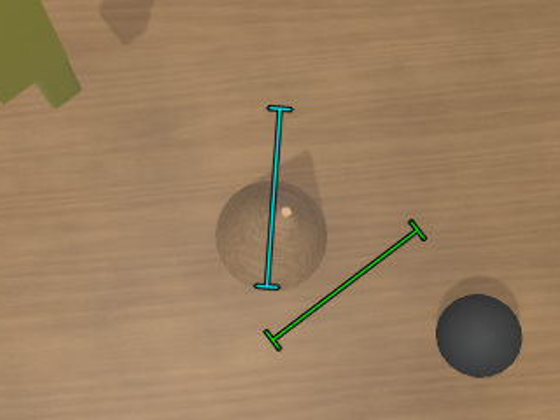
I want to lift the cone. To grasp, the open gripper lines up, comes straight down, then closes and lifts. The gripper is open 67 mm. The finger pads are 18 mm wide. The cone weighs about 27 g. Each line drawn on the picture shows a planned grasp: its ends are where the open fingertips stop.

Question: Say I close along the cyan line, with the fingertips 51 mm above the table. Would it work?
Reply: Yes
